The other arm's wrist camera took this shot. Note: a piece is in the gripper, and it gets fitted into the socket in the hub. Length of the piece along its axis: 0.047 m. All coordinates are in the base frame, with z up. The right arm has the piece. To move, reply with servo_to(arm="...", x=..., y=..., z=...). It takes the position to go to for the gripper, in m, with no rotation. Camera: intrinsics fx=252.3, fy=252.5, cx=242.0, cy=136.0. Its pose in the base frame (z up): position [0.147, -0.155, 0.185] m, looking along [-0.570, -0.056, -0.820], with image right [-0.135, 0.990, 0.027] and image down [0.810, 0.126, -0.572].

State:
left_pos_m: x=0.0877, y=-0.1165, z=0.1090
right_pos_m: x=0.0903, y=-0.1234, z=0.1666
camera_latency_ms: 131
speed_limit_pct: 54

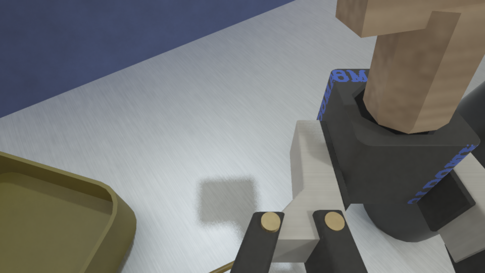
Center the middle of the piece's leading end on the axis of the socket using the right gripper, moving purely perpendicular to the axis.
servo_to(arm="right", x=0.0855, y=-0.1233, z=0.1660)
